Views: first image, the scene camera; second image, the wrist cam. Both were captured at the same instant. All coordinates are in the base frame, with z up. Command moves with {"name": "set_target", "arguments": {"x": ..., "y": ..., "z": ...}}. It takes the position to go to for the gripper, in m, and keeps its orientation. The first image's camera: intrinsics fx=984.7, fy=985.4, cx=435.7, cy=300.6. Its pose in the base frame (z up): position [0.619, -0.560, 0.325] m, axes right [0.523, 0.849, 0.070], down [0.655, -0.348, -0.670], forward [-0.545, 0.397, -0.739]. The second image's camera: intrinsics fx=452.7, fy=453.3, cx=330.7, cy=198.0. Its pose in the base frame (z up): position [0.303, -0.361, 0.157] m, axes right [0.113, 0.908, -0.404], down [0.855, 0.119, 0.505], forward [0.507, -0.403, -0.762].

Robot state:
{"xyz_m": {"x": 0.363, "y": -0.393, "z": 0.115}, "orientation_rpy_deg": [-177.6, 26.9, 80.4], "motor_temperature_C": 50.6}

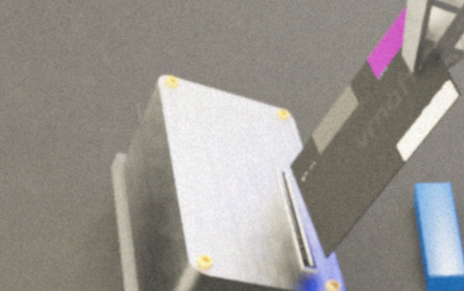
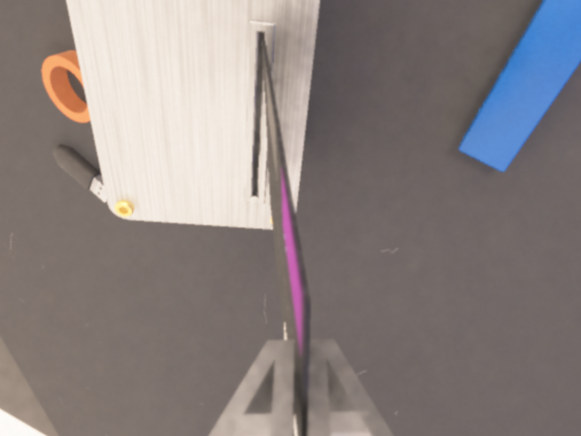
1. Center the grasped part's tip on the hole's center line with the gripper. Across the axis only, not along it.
{"name": "set_target", "arguments": {"x": 0.362, "y": -0.396, "z": 0.116}}
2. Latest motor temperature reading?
50.6 C
